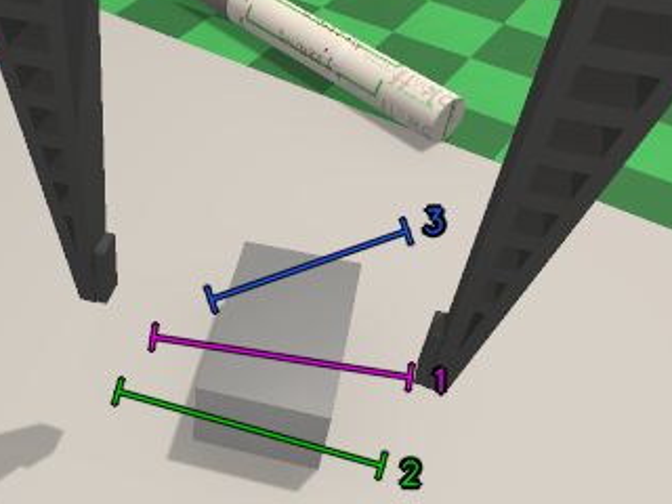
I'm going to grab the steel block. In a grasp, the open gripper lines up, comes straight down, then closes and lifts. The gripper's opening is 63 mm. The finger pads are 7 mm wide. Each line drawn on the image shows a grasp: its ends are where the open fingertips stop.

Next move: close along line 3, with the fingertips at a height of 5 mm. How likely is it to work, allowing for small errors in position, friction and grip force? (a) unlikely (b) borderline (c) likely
a
